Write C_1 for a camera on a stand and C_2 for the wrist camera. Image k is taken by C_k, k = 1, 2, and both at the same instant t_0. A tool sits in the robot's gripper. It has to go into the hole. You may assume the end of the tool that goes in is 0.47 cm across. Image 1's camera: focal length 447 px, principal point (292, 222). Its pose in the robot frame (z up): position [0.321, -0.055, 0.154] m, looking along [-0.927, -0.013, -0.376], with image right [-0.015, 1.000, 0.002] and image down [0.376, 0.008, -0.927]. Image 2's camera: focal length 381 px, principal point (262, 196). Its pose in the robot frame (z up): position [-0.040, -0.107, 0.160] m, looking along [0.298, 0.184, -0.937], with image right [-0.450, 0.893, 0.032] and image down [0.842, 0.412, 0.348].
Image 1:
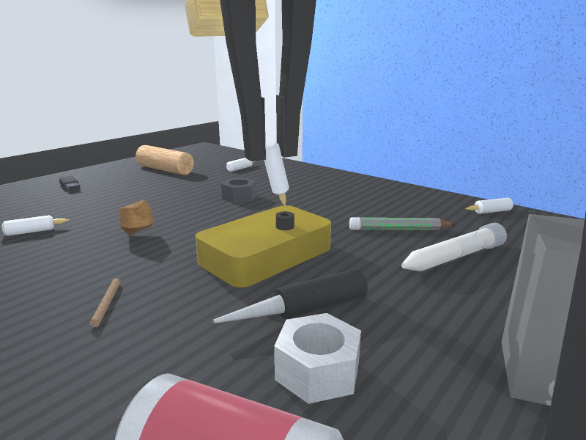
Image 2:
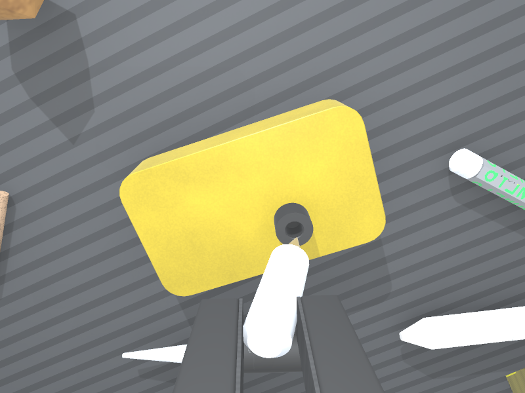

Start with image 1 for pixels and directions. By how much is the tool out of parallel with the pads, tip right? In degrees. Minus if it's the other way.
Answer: 15
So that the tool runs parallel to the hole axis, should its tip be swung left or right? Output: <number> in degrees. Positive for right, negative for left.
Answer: -12
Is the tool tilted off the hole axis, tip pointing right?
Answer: Yes
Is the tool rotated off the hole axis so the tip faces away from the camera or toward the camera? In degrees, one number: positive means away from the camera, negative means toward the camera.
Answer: 10
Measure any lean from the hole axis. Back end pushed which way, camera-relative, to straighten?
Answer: Away from the camera.
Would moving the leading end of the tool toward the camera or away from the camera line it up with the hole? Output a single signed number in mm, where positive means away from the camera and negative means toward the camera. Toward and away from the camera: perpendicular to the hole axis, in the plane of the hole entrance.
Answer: 0
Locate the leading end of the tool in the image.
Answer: (285, 206)
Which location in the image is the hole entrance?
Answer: (284, 214)
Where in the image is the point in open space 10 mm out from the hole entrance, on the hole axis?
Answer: (284, 202)
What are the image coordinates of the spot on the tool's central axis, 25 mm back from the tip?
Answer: (277, 176)
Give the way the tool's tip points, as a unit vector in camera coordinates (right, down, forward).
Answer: [0.20, 0.83, 0.53]
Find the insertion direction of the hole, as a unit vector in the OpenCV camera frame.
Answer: [0.00, 0.93, 0.38]
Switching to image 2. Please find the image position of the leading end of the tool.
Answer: (296, 238)
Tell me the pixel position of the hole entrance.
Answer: (294, 230)
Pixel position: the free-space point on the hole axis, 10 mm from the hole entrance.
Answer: (297, 242)
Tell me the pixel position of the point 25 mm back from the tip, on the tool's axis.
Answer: (283, 280)
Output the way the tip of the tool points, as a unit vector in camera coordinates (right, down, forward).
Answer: [0.23, -0.40, 0.89]
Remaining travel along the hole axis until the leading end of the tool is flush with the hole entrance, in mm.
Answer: 7 mm
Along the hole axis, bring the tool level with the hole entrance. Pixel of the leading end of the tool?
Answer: (294, 230)
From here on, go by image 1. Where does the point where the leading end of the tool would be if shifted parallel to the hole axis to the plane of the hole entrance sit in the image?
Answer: (285, 214)
